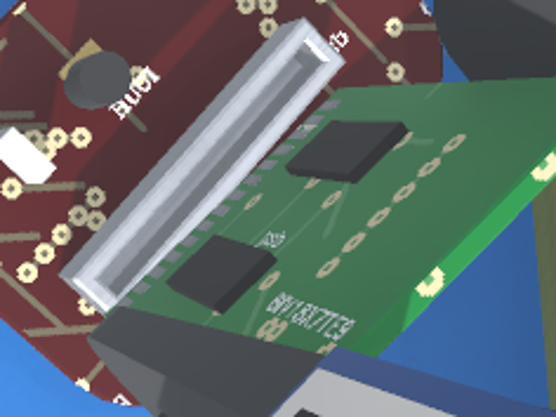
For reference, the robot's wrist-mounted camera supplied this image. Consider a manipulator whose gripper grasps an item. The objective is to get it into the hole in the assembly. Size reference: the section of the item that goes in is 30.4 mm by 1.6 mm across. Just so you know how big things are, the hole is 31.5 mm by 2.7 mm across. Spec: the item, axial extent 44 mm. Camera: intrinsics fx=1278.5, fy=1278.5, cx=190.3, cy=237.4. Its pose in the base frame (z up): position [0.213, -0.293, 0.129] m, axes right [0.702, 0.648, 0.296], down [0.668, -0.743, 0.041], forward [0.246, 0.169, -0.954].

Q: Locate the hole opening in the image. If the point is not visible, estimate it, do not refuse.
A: (214, 167)

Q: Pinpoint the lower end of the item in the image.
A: (228, 206)

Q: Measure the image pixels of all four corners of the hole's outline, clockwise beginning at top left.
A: (306, 41), (325, 61), (118, 297), (97, 278)

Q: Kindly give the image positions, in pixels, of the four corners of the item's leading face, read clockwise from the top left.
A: (102, 315), (338, 88), (348, 100), (114, 327)

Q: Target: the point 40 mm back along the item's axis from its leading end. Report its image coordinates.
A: (424, 250)

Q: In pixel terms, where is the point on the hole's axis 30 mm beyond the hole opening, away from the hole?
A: (338, 162)

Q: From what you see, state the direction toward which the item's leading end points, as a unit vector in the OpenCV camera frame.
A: [-0.28, -0.09, 0.96]

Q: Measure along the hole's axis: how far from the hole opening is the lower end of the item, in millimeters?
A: 8.1 mm

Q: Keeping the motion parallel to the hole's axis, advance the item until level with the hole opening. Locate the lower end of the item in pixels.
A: (201, 204)

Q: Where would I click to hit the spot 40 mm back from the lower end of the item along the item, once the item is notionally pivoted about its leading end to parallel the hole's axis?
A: (437, 216)

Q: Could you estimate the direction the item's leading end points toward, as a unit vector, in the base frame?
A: [-0.02, 0.05, -1.00]

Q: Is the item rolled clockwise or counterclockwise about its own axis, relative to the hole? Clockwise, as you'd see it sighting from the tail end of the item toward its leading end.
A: Clockwise

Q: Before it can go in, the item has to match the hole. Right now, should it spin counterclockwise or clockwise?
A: counterclockwise

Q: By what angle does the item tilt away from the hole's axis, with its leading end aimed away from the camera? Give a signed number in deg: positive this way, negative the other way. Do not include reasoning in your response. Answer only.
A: 1

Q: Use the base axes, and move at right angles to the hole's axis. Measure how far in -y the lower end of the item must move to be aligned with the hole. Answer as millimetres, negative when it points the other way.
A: -3.6

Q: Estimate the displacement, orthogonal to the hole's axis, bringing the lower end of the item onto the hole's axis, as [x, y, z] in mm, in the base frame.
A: [-1.5, 3.6, 0.0]

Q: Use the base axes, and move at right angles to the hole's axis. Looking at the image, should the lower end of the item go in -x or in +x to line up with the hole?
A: -x

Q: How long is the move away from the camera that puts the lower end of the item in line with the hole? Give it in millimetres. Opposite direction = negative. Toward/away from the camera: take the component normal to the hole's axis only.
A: 1.3

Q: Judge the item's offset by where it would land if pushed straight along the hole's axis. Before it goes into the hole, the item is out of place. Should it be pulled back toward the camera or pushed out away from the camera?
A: Pushed out

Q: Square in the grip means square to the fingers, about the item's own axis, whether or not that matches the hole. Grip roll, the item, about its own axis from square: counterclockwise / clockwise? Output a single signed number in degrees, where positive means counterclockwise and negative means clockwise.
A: 0
